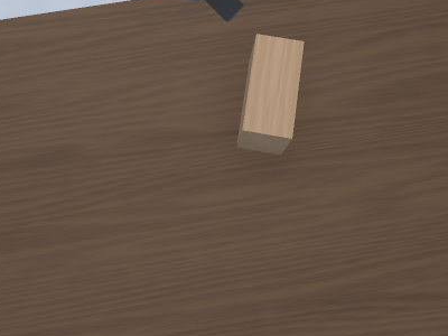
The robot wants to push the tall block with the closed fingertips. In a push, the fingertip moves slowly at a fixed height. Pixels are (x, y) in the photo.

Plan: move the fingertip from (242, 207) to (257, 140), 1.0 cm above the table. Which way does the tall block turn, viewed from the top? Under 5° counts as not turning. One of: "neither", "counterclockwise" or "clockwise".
neither

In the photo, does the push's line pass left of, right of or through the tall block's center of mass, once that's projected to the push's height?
Through it
